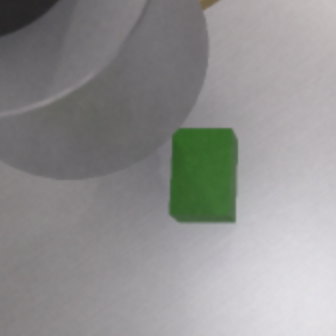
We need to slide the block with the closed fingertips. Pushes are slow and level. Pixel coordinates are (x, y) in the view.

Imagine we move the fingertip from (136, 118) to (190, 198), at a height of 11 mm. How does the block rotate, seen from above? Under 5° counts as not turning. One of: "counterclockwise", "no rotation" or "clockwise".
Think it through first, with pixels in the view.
In the view, it goes mostly down.
The center of mass is at (204, 176).
The push's line passes left of the center of mass.
Pushing down, left of the center of mass, turns it counterclockwise.
Answer: counterclockwise
